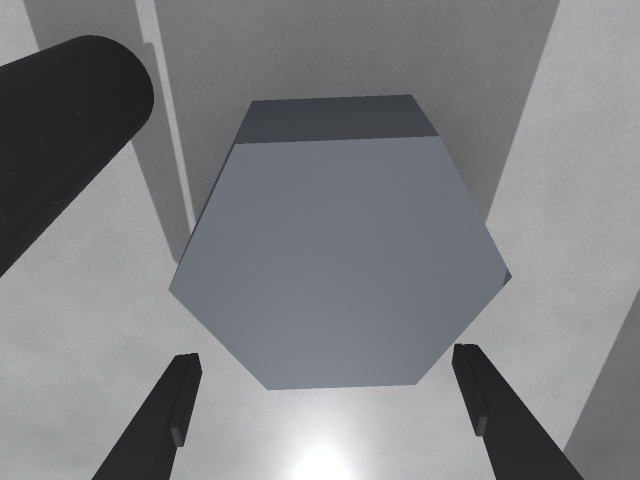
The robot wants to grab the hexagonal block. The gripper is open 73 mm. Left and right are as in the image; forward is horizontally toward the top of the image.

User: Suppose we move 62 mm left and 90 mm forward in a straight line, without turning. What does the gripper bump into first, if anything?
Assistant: The hexagonal block
